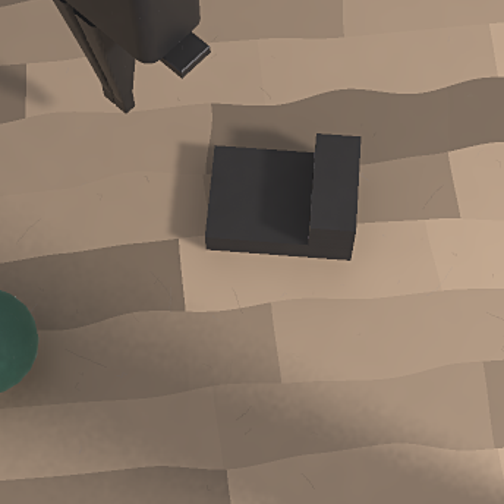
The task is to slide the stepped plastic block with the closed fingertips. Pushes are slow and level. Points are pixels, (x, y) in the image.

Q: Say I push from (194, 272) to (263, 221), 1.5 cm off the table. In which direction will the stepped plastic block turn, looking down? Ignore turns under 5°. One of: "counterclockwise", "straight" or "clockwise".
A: clockwise
